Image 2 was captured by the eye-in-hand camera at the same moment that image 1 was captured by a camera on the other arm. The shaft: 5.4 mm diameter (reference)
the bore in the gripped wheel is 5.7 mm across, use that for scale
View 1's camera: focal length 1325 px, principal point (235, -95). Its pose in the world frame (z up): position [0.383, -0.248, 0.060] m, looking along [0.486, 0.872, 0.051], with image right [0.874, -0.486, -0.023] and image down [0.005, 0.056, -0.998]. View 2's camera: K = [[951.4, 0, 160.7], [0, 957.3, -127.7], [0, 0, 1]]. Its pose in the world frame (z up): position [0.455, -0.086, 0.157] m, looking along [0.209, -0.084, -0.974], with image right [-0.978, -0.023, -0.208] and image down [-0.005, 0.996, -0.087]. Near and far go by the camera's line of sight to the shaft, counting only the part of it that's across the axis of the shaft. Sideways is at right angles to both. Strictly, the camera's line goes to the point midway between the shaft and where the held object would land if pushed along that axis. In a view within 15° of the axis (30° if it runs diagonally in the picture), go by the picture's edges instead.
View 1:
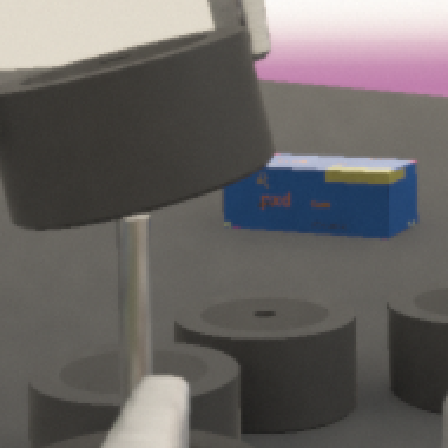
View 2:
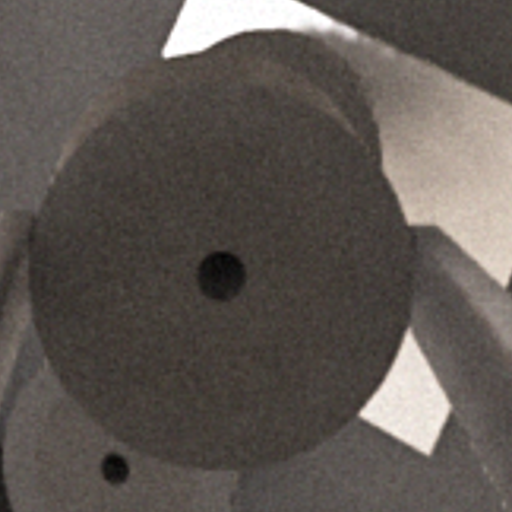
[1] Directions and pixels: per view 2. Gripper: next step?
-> Swing the gripped wheel's rear end 12 degrees left, pivoting on its leading end. Move the gripped wheel 0.2 cm right and 0.1 cm away from the camera. Then push it straight on.

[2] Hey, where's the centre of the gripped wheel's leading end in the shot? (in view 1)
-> (145, 188)

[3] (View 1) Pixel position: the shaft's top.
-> (133, 216)

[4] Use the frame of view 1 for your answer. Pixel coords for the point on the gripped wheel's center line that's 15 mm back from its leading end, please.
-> (123, 97)

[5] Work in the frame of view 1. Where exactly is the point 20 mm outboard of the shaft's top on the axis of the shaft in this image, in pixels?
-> (131, 93)

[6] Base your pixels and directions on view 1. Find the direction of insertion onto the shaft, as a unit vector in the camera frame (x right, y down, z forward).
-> [0.02, 1.00, -0.05]

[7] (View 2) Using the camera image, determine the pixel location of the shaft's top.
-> (227, 216)

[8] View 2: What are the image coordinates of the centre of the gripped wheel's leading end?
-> (212, 210)

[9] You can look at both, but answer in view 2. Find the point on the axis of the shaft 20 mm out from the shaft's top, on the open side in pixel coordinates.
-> (204, 260)

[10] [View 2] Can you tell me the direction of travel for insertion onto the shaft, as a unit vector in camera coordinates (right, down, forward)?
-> [0.21, 0.09, 0.97]

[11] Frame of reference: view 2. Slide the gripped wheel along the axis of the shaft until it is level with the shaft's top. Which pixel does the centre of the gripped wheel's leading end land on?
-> (217, 201)

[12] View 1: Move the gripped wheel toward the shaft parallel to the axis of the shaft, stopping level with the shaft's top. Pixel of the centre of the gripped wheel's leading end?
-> (146, 217)

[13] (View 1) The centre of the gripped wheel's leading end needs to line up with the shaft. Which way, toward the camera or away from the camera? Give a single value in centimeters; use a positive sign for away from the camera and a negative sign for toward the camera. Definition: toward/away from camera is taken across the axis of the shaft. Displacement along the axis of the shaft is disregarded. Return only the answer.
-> 0.1
